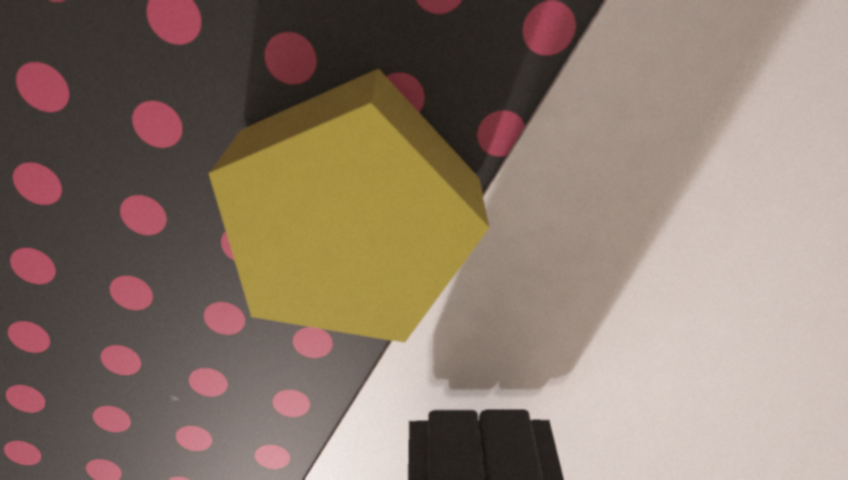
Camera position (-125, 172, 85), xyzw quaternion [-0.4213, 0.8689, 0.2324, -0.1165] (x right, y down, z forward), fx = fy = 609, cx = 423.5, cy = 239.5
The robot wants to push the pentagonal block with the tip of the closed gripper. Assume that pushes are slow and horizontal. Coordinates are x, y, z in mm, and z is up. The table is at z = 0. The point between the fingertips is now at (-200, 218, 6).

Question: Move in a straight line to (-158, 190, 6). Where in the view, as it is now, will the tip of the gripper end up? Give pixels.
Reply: (462, 185)

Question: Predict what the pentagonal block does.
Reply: It slides, and turns counterclockwise by about 35° (seen from above).
